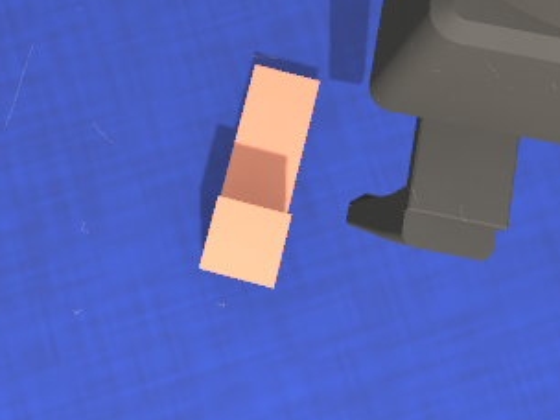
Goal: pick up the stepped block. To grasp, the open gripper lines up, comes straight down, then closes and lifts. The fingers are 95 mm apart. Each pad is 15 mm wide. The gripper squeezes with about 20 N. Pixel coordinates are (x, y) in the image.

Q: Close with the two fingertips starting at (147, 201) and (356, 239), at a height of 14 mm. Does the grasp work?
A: Yes.
